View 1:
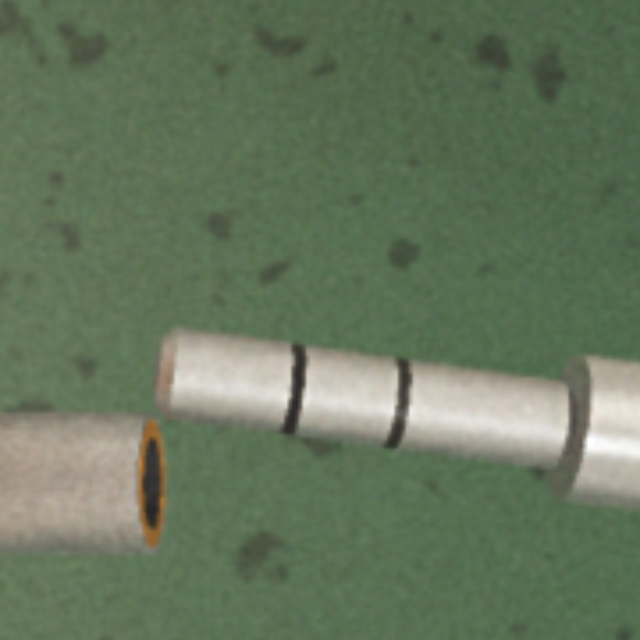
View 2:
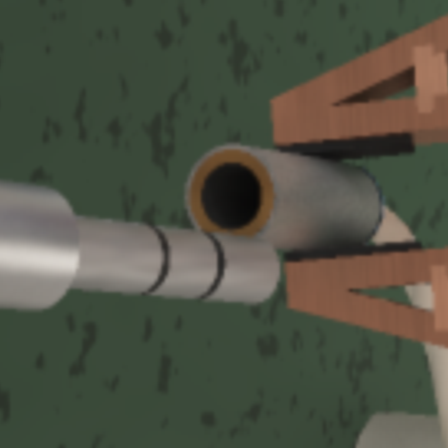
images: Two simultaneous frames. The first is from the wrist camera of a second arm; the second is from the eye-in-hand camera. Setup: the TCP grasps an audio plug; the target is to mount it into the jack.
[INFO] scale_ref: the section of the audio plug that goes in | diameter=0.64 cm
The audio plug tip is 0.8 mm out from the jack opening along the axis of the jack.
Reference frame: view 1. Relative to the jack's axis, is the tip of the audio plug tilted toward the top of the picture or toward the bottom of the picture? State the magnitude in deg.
up, 7°
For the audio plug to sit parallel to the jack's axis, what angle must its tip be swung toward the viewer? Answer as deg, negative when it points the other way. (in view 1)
-17
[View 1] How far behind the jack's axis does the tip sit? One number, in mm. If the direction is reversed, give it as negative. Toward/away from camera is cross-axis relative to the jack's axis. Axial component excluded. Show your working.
View 1: tip at [156, 370], jack at [151, 484]
View 2: tip at [261, 271], jack at [231, 196]
Let g be the gap along the axis, d the offset away from view 1's camera, and s the offset downward in view 1
s ≈ -7.9 mm
In view 1 it looks 0.4 mm out along the axis: 0.98 g + 0.2 d + 0.01 s = 0.4
In view 2 it looks -3.5 mm out along the axis: 0.39 g + 0.87 d + 0.29 s = -3.5
Solving: g = 0.9 mm, d = -1.8 mm
Answer: -1.8
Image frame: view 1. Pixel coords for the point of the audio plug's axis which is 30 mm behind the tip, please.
[568, 427]
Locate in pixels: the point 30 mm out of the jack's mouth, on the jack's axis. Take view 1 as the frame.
[576, 486]
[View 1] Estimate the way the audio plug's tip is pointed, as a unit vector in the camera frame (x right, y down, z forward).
[-0.98, -0.11, -0.19]
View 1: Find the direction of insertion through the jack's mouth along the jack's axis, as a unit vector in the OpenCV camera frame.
[-0.99, -0.02, 0.12]
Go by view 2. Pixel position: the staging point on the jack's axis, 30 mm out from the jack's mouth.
[92, 182]
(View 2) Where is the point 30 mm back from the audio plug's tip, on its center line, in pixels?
[35, 248]
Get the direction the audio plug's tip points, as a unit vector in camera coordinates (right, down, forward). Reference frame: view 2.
[0.62, -0.02, 0.79]
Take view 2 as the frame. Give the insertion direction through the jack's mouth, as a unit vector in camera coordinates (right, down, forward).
[0.34, -0.10, 0.93]
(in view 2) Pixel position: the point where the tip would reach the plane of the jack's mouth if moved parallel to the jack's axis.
[264, 271]
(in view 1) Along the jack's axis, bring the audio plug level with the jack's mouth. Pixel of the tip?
[145, 370]
